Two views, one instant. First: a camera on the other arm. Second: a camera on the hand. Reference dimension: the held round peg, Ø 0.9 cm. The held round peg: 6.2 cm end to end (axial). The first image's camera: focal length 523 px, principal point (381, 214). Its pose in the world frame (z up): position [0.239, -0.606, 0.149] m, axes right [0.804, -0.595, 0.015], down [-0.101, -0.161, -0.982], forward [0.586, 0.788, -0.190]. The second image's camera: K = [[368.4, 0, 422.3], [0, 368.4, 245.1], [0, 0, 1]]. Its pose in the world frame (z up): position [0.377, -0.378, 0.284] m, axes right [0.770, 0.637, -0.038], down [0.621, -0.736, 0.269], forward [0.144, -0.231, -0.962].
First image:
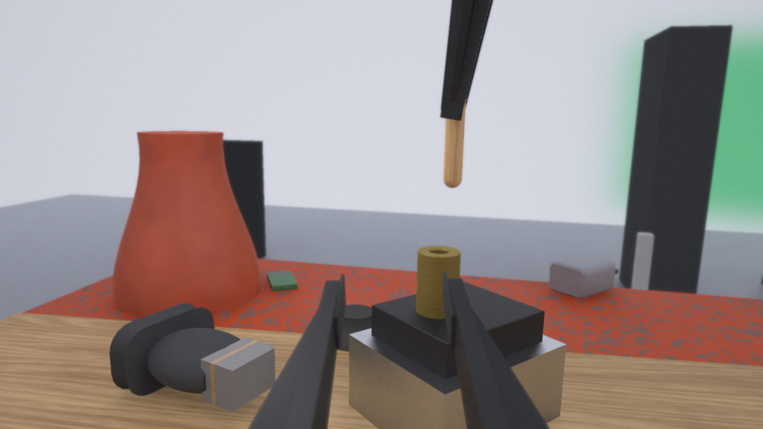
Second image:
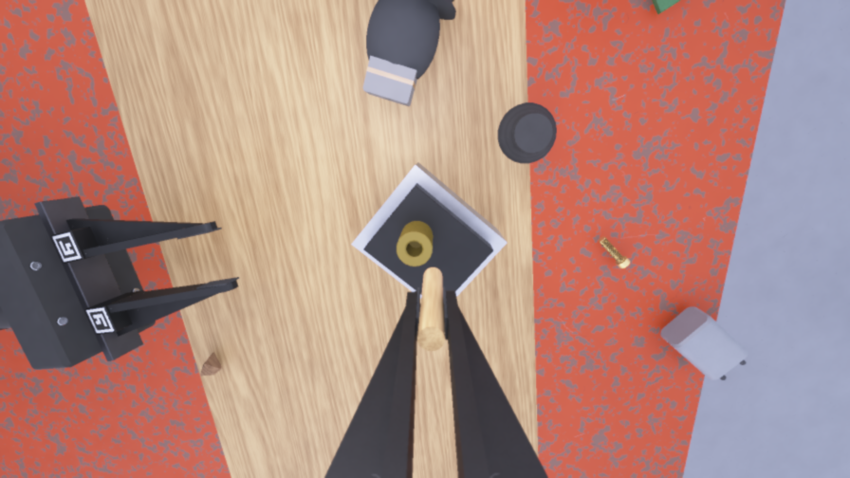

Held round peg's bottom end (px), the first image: (452, 187)
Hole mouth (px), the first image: (439, 250)
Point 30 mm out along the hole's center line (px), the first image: (441, 188)
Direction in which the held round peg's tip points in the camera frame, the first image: [-0.02, 0.98, 0.19]
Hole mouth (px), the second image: (414, 249)
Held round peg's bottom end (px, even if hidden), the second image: (433, 273)
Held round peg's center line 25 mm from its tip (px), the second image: (432, 294)
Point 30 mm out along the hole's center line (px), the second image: (410, 266)
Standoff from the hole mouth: 29 mm
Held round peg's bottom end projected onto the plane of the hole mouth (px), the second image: (433, 256)
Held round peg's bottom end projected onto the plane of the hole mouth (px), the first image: (449, 245)
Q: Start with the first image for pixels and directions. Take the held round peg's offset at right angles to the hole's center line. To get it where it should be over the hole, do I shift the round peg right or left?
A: left
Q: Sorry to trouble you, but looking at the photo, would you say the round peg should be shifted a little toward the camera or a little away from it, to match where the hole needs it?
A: toward
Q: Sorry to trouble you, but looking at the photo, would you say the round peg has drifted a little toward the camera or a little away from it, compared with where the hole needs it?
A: away
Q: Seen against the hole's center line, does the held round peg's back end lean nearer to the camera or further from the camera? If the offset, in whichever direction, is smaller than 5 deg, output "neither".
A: neither
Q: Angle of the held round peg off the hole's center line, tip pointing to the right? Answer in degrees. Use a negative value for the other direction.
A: 0
